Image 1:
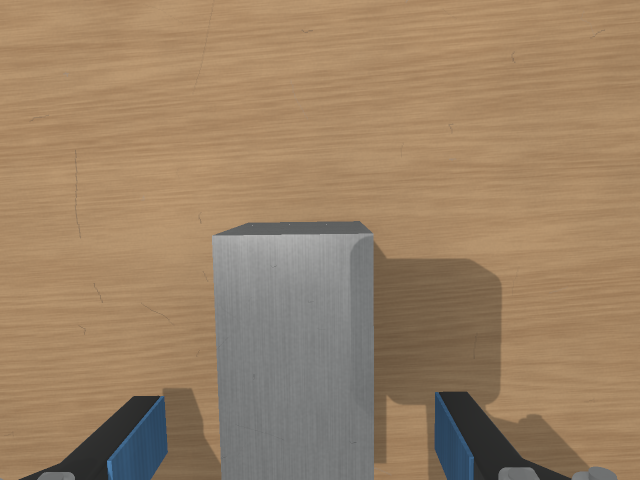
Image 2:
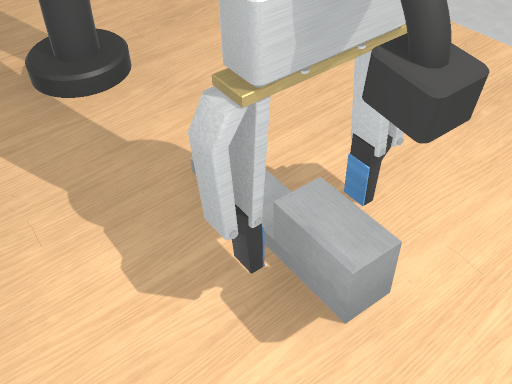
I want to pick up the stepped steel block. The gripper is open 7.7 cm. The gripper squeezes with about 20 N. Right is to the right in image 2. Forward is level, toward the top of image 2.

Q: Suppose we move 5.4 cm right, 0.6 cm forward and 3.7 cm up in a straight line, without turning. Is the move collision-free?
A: No.
